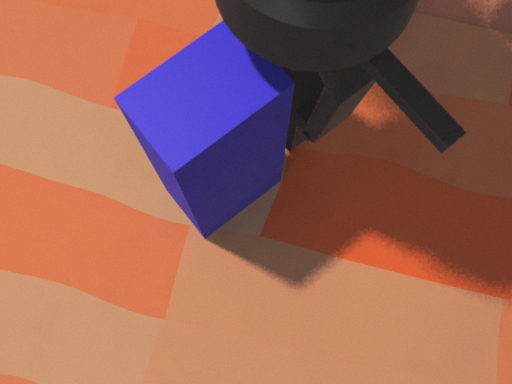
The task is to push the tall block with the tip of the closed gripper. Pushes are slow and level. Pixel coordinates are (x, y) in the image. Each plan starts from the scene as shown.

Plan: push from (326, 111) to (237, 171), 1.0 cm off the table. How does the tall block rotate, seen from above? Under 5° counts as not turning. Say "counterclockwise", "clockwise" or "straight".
straight

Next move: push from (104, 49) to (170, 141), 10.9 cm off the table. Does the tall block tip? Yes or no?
Yes
